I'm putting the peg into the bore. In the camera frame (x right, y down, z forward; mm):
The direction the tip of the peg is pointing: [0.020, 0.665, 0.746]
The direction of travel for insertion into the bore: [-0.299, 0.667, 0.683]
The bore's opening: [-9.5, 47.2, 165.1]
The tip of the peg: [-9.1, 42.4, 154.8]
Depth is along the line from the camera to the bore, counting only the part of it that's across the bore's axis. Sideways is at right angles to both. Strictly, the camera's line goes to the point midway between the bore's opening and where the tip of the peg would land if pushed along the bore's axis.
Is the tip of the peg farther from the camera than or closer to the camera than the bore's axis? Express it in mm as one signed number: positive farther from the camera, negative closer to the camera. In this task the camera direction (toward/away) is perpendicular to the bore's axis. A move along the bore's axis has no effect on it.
-4.6

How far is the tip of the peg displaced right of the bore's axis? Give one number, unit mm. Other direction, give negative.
-1.1

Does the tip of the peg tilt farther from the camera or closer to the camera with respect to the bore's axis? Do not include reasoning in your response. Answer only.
farther

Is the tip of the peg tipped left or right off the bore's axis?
right
